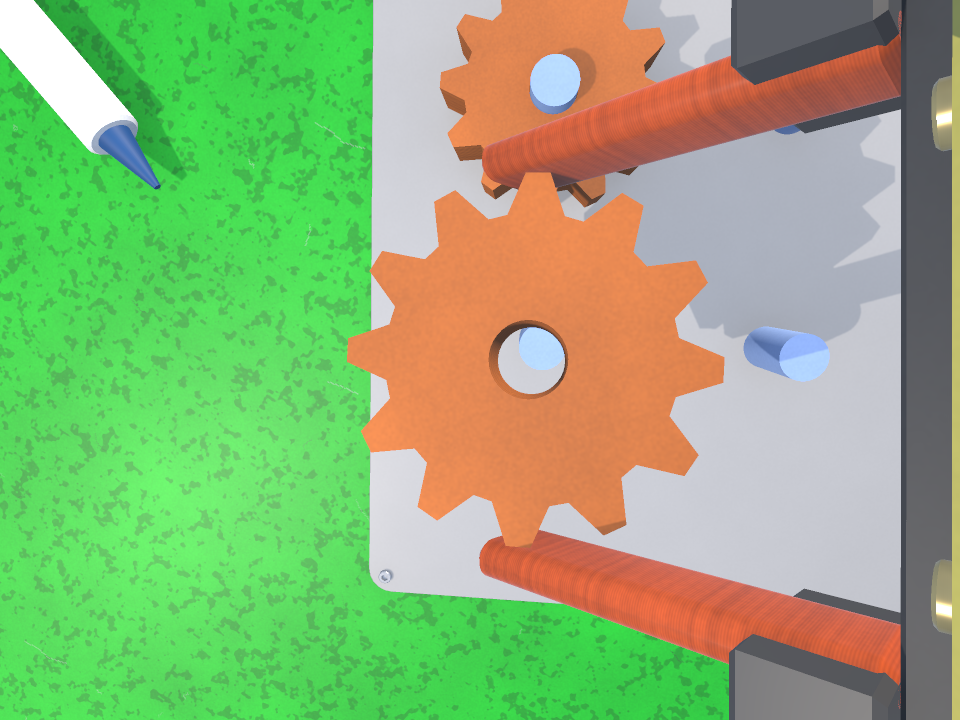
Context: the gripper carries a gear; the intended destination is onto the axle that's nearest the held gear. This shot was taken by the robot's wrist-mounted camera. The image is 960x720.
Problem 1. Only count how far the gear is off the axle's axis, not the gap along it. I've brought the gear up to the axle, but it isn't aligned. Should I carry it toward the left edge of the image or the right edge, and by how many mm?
The right edge, 3.7 mm
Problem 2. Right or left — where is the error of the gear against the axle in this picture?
Left
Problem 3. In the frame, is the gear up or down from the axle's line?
It's up from the line in the frame.
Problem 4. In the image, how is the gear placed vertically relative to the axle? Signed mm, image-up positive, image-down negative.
+2.2 mm
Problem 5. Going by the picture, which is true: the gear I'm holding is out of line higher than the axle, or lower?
higher
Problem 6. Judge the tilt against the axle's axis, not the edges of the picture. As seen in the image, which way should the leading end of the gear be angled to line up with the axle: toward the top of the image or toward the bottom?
top
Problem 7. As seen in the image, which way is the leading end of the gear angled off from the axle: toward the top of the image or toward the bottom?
bottom
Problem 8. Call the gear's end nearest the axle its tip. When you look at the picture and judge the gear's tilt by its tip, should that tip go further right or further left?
The tip should go further left.
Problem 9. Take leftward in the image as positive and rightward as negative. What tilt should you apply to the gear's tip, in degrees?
3°
